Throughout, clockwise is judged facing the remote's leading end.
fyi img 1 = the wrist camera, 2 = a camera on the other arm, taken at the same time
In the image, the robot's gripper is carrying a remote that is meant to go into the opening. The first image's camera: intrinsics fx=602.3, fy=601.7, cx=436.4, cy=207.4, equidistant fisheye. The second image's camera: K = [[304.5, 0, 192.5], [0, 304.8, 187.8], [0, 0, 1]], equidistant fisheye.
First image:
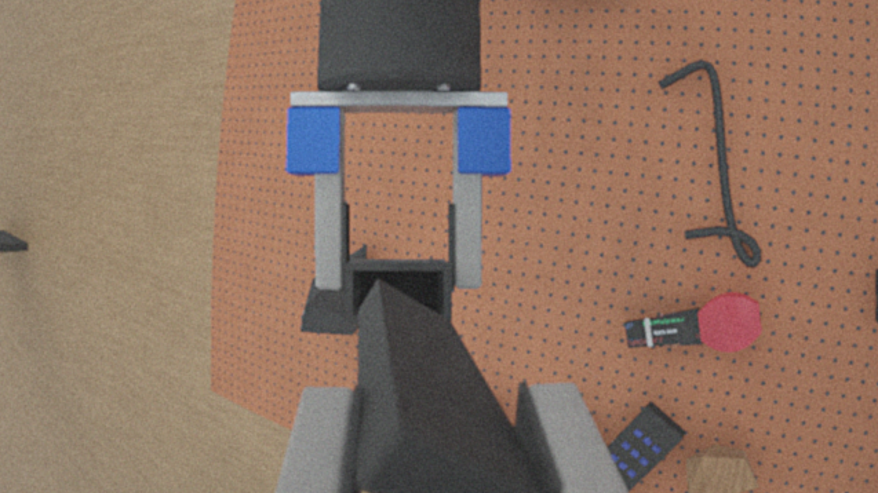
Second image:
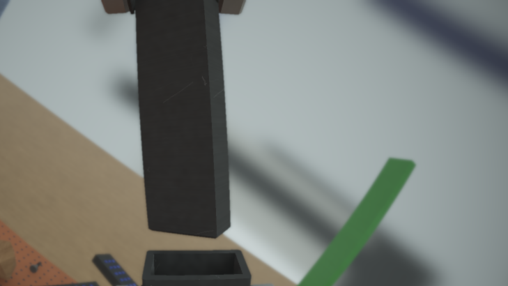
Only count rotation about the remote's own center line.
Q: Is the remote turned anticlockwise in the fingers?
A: yes

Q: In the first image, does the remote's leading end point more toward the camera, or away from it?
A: away
